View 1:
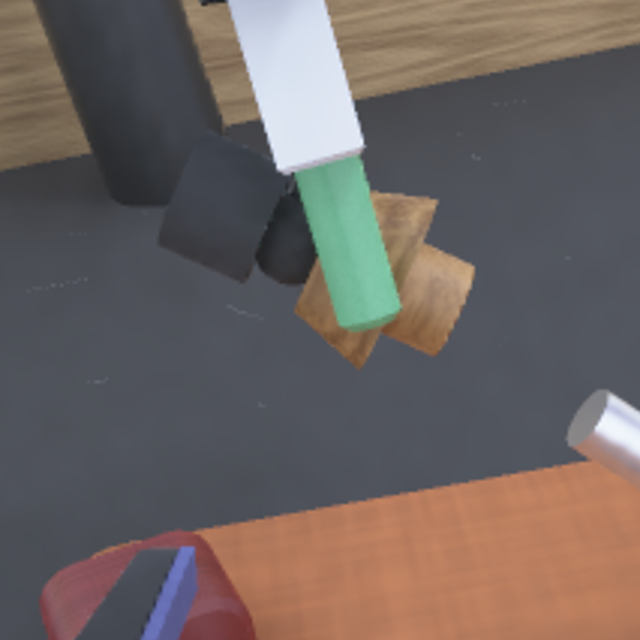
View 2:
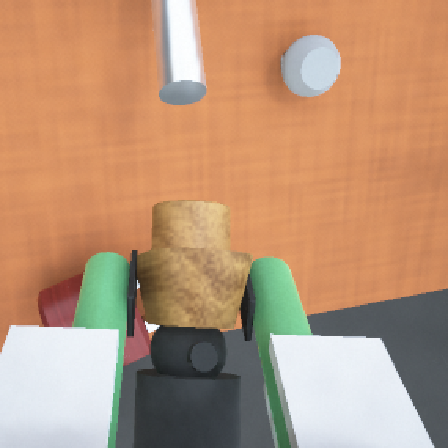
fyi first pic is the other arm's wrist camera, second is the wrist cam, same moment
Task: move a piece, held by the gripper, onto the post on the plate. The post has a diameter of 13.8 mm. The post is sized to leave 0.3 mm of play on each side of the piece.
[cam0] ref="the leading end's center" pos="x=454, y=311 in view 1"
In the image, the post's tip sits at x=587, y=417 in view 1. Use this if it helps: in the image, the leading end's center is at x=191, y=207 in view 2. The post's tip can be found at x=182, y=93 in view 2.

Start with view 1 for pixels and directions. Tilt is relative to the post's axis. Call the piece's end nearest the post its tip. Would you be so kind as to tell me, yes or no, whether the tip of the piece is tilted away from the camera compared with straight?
No
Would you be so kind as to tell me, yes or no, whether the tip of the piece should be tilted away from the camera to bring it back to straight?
Yes
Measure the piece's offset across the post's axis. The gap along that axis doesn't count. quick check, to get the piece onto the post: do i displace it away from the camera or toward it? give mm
toward the camera, 0.7 mm
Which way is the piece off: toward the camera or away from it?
Away from the camera, 0.7 mm.
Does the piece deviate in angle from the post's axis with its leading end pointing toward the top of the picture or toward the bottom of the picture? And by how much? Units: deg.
up, 8.4 degrees
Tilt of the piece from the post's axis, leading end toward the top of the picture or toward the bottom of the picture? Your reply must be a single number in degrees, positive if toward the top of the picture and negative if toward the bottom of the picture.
8.4
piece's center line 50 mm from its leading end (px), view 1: x=220, y=204
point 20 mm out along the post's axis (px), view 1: x=509, y=366
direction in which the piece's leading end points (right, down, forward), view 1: [0.90, 0.40, 0.15]
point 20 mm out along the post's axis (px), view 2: x=189, y=156
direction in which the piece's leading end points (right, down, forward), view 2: [0.04, -0.96, 0.27]
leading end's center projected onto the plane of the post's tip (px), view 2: x=179, y=87
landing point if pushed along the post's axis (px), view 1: x=595, y=403
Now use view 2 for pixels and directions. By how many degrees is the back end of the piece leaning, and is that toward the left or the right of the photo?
6.6°, toward the left.
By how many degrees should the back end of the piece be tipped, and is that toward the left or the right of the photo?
6.6°, toward the right.
